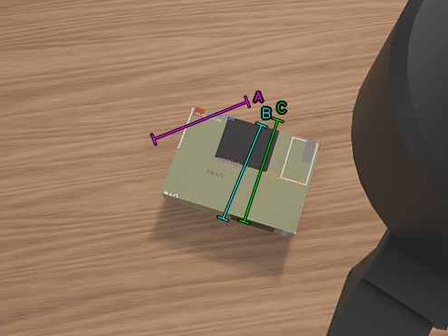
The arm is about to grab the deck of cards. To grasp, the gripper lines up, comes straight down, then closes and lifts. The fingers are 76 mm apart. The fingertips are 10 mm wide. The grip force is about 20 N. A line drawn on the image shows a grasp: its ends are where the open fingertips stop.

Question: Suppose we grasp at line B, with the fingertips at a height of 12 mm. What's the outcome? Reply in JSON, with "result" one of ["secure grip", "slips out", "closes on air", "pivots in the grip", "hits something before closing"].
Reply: {"result": "secure grip"}
